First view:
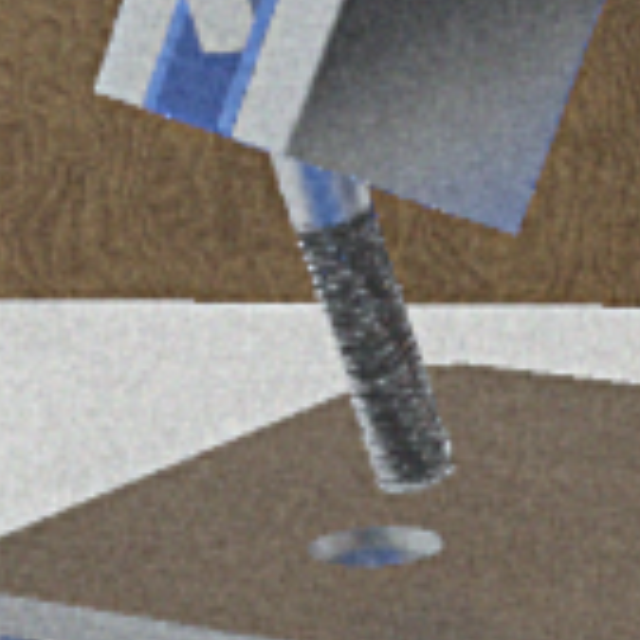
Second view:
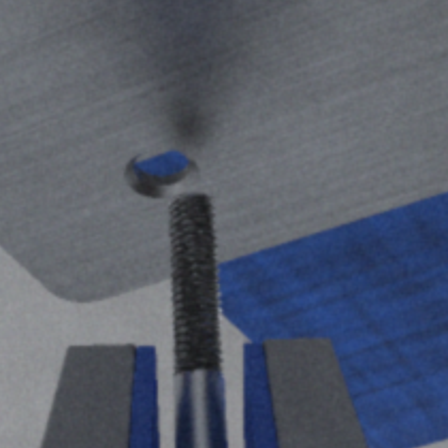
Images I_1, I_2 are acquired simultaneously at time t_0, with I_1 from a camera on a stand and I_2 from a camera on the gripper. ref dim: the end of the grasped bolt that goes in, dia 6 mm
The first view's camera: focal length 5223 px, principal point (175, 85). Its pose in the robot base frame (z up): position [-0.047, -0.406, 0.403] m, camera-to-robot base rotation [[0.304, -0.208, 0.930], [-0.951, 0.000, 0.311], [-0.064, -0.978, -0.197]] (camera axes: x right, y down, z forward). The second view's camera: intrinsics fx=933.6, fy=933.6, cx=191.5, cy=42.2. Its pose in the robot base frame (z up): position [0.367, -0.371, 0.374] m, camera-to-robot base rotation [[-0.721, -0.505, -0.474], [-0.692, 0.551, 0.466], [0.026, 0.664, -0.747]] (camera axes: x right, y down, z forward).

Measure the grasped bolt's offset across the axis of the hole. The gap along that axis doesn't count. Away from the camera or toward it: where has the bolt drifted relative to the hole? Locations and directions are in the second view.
Toward it
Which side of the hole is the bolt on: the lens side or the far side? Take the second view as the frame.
the lens side
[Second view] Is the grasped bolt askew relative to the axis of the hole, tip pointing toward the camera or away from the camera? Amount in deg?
Toward, 16 degrees
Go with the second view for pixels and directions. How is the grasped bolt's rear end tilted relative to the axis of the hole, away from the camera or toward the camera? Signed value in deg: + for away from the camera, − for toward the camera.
16
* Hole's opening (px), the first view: (375, 546)
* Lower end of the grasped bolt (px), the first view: (417, 474)
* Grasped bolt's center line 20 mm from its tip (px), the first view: (337, 226)
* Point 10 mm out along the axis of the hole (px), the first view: (367, 413)
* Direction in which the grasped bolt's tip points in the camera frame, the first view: [0.30, 0.90, 0.31]
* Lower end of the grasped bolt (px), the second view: (192, 201)
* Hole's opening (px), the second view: (162, 174)
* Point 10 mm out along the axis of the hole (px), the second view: (162, 237)
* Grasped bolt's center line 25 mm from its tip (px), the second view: (199, 411)
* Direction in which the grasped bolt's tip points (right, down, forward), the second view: [-0.03, -0.84, 0.54]
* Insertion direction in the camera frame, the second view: [-0.03, -0.66, 0.75]
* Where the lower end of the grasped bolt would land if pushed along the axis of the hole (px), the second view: (190, 165)
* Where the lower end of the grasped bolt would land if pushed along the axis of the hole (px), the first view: (422, 553)
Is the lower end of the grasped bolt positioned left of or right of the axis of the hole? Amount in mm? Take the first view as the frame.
Right, 3.3 mm
